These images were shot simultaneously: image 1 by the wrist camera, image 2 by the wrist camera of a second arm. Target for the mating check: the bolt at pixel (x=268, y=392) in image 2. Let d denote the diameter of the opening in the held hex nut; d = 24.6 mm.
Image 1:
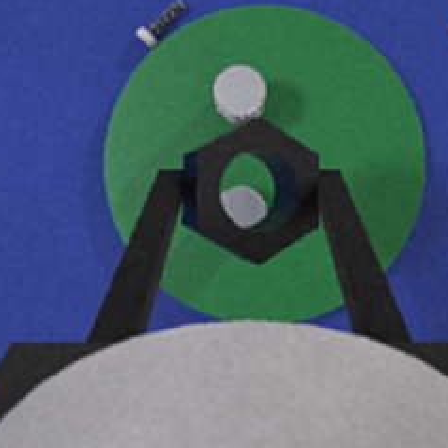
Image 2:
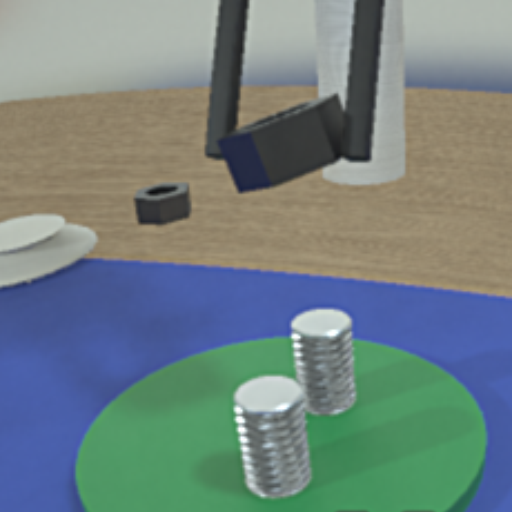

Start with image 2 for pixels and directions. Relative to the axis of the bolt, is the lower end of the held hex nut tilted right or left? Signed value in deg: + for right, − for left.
17
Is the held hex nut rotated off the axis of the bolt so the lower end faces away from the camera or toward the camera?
toward
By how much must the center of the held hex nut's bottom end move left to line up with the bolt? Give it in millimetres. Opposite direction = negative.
16.9
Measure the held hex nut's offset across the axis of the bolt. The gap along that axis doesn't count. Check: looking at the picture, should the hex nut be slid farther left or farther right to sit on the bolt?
Farther left
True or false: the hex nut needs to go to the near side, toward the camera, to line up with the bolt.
True
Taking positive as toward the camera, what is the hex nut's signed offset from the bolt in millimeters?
-41.7 mm
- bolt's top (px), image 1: (239, 89)
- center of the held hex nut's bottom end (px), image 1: (239, 190)
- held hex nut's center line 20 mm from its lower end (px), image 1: (259, 190)
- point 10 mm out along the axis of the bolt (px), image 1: (238, 85)
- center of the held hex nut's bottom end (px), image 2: (298, 169)
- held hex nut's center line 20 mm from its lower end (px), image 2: (277, 117)
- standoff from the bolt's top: 63.7 mm
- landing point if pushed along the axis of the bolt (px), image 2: (310, 332)
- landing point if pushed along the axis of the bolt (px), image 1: (242, 190)
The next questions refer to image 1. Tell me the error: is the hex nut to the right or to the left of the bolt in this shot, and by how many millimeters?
To the right, 1.3 millimeters
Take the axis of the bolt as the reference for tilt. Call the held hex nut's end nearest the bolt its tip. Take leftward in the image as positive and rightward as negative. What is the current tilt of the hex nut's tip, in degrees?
18°
